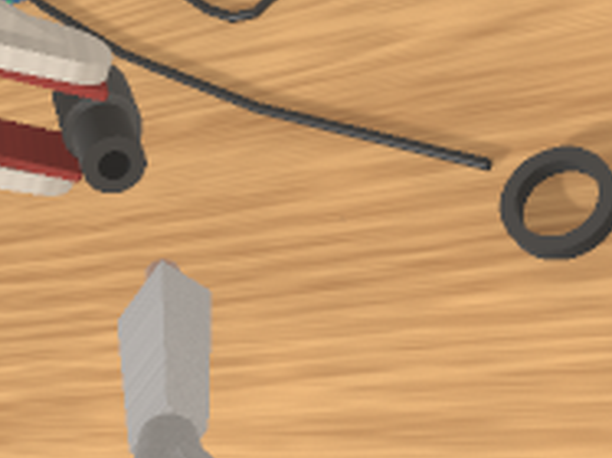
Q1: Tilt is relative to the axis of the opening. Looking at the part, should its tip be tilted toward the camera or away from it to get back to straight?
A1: toward
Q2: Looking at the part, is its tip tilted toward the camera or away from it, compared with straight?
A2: away
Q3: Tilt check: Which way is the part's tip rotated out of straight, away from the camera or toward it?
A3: The tip is rotated 15° away from the camera.
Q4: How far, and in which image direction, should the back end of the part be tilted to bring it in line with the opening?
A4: 7° to the right
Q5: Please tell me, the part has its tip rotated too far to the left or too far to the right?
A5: Too far to the right.
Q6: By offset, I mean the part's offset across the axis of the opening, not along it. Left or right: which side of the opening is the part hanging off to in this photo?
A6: right
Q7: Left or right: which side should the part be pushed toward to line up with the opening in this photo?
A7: left
